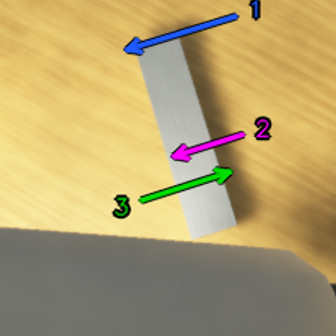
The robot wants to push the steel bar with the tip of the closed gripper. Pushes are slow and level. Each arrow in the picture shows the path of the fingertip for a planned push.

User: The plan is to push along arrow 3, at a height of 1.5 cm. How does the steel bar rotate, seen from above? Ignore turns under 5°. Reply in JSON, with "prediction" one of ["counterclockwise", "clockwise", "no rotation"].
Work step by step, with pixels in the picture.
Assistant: The push goes from [141, 200] to [229, 172].
In the picture, it goes mostly right.
The center of mass is at [185, 135].
The push's line passes below the center of mass.
Pushing right, below the center of mass, turns it counterclockwise.
Answer: {"prediction": "counterclockwise"}
